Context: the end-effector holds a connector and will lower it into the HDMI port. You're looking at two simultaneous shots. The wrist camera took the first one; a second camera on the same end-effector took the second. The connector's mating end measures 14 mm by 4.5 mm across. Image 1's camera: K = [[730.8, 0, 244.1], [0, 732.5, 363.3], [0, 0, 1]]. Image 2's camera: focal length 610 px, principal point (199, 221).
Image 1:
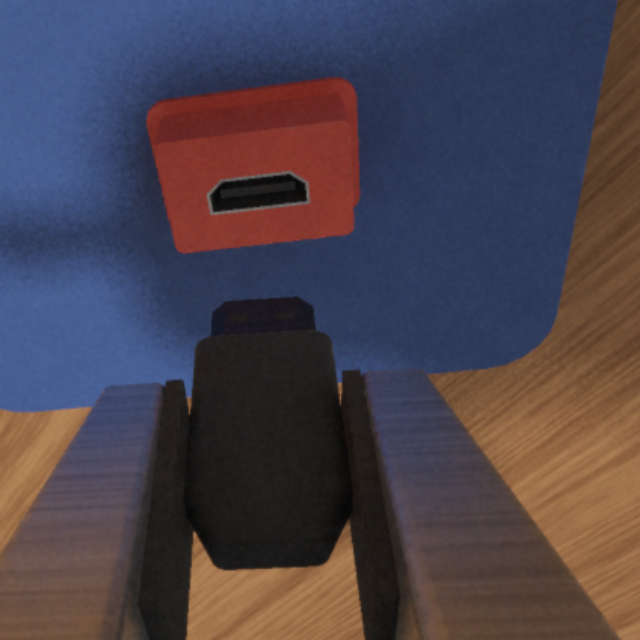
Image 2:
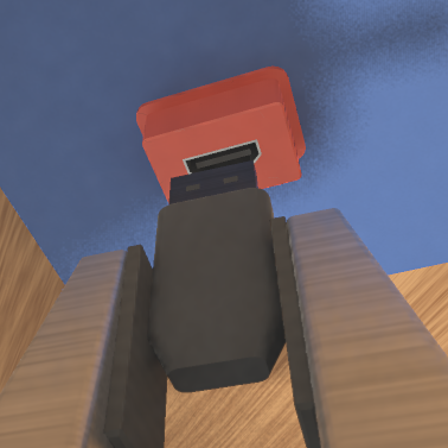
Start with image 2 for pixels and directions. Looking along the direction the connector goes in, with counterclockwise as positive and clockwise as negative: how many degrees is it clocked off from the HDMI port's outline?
-3°

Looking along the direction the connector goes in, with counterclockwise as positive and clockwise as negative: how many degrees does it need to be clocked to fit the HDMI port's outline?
3°

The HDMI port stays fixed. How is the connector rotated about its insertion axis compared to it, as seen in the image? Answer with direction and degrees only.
clockwise 3 degrees

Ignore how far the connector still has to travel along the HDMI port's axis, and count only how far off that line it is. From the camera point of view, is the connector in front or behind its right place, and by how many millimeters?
In front, 8.4 mm

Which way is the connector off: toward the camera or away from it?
Toward the camera, 8.4 mm.

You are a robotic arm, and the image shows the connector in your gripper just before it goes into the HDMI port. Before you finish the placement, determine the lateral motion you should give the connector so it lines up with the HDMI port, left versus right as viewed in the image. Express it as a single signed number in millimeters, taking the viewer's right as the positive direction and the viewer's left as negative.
+1.7 mm

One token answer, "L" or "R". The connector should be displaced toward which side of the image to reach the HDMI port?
R

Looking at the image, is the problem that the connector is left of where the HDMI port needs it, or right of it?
It's left of it.
